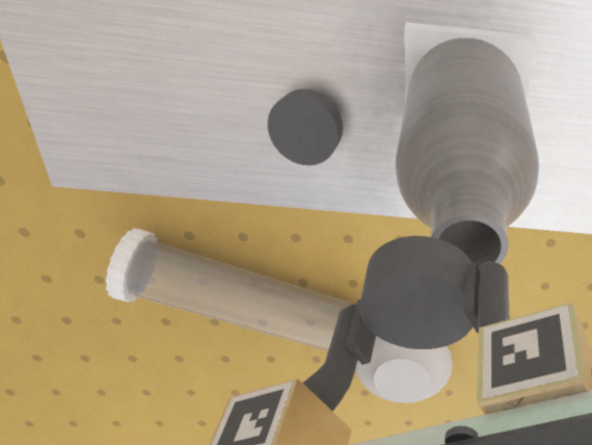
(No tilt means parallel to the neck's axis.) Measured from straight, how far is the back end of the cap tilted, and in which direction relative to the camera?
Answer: 5°, away from the camera
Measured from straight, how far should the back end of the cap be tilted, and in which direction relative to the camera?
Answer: 5°, toward the camera
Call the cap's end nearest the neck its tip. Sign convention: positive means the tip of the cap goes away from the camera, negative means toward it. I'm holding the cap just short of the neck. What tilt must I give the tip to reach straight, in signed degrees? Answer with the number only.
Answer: 5
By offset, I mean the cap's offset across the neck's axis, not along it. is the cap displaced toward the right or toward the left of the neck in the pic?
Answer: toward the left
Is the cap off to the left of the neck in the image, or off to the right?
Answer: It's off to the left.
